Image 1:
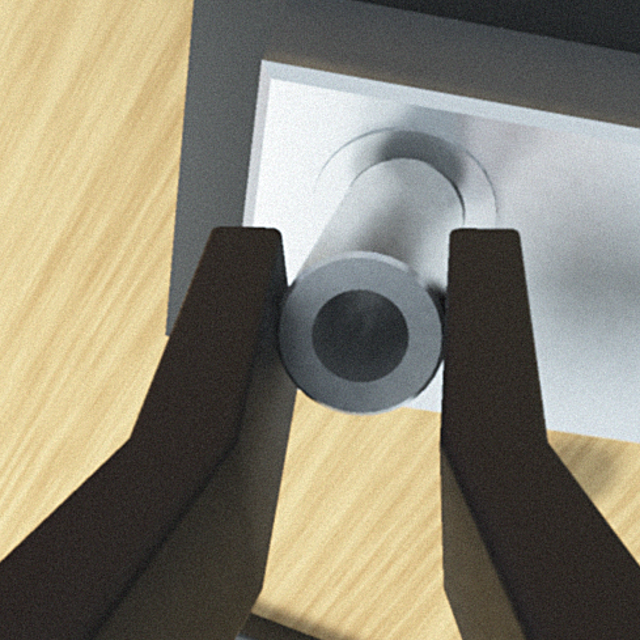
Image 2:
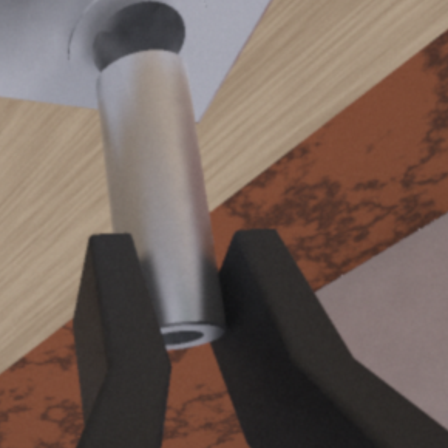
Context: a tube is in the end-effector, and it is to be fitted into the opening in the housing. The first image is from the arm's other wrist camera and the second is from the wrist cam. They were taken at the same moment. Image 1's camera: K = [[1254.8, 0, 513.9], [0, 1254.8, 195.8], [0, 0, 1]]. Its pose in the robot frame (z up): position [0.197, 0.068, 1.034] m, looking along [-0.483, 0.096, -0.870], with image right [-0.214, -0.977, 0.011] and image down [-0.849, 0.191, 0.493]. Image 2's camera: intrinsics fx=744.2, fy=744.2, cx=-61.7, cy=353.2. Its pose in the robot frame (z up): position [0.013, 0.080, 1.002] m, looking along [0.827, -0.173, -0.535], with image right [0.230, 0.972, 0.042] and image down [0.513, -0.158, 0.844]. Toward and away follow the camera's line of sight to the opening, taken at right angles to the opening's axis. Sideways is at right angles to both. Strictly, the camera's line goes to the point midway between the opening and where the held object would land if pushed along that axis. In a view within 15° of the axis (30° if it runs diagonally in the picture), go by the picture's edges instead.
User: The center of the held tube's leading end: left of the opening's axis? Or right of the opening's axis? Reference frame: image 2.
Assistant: left
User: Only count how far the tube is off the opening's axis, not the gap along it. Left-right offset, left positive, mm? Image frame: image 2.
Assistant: 1 mm
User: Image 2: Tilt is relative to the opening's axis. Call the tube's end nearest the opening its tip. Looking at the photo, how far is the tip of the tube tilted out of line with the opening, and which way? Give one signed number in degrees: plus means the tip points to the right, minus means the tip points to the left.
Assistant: 7°
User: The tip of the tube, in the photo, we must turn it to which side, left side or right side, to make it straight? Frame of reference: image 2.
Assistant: left
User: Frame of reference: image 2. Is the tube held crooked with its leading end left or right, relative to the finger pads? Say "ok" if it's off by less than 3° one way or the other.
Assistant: ok
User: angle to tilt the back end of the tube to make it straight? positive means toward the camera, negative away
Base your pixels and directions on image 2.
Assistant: +16°
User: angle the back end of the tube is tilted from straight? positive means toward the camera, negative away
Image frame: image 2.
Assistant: -16°
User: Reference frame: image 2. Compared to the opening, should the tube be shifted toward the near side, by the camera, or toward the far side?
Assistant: Toward the near side, 2 mm.
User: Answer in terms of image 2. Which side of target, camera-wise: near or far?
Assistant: Far.
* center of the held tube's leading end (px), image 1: (401, 219)
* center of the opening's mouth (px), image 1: (404, 212)
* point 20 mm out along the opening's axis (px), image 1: (394, 289)
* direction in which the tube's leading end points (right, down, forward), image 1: [-0.01, -0.20, 0.98]
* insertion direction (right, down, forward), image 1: [-0.01, -0.49, 0.87]
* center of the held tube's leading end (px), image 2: (140, 79)
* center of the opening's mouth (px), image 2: (138, 43)
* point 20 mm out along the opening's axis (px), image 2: (159, 113)
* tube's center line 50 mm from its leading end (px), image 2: (173, 328)
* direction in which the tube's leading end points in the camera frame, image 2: [-0.05, -0.97, 0.25]
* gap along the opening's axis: 7 mm
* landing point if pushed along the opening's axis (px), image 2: (134, 56)
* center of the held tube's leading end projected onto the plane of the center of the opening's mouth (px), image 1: (404, 195)
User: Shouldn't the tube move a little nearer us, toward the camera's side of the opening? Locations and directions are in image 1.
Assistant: No
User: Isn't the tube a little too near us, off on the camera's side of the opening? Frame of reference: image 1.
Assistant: Yes
